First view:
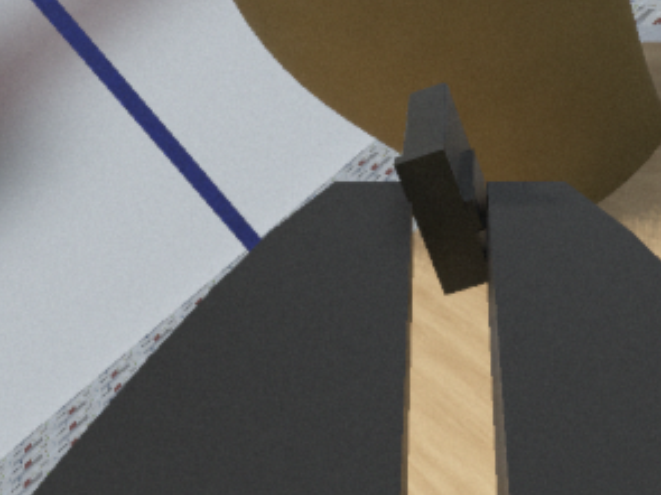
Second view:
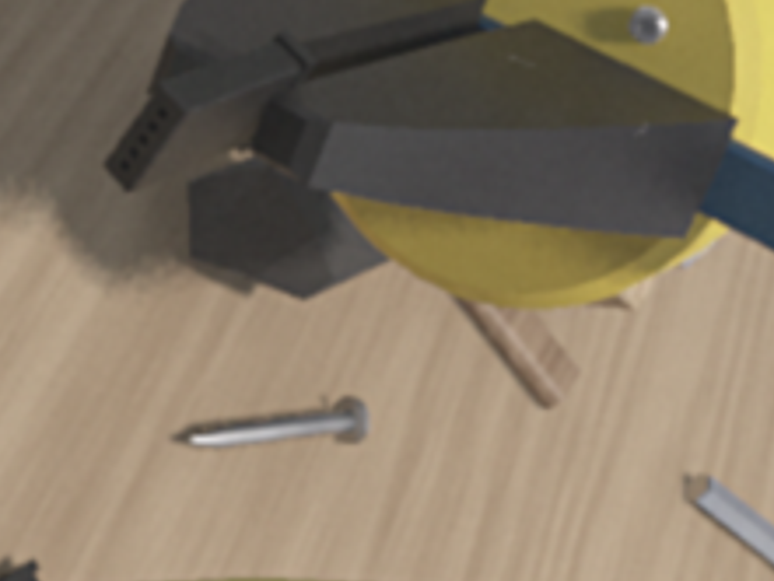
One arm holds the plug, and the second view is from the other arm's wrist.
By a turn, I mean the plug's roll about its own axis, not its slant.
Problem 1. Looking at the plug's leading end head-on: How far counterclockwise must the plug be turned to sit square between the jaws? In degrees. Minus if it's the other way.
19.4
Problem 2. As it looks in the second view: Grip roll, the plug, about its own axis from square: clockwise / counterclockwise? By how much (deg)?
clockwise, 19.4 degrees
